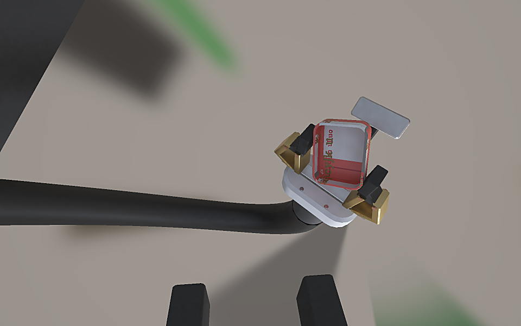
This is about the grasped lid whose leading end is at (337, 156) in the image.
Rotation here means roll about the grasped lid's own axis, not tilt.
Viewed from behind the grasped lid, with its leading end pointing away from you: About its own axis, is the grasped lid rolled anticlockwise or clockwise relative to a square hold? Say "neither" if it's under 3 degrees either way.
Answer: clockwise
